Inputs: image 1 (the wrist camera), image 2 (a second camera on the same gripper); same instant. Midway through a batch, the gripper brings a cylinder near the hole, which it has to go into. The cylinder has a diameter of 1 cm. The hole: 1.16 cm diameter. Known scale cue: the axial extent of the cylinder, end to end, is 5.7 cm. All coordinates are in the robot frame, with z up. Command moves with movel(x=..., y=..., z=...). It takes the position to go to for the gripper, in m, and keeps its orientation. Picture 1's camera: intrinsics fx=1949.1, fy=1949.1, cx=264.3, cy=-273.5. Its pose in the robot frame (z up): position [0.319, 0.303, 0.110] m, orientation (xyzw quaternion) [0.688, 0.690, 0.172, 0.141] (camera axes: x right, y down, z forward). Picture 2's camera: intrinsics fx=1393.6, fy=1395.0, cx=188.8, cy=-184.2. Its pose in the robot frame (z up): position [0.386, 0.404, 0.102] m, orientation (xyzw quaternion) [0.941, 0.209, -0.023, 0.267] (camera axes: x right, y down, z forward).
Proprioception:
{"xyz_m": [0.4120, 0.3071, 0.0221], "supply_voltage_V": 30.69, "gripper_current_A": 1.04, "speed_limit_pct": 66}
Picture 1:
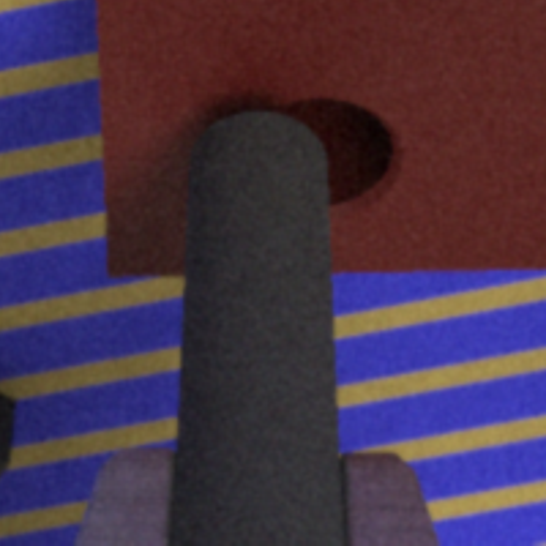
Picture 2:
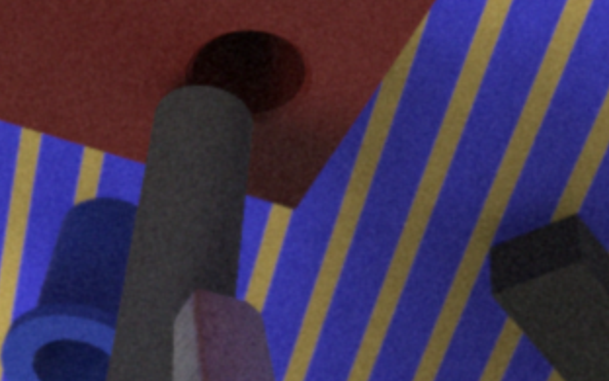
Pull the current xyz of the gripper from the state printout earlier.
[0.4120, 0.3071, 0.0221]

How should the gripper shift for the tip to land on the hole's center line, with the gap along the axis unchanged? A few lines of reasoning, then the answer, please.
Now at [0.4120, 0.3071, 0.0221]
Move by [0.0029, 0.0045, -0.0004]
x: 0.4120 + 0.0029 = 0.4149
y: 0.3071 + 0.0045 = 0.3116
z: 0.0221 - 0.0004 = 0.0217
Final answer: movel(x=0.4149, y=0.3116, z=0.0217)
